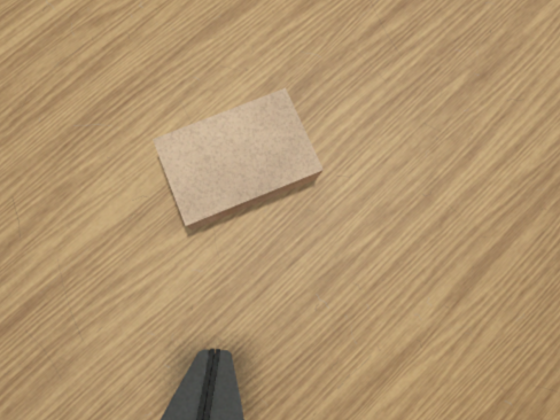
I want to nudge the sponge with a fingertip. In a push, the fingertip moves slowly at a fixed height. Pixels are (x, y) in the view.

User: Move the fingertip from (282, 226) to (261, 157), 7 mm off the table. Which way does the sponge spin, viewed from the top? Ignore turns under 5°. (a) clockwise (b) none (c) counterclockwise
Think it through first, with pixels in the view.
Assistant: In the view, it goes mostly up.
The center of mass is at (238, 160).
The push's line passes right of the center of mass.
Pushing up, right of the center of mass, turns it counterclockwise.
Answer: c
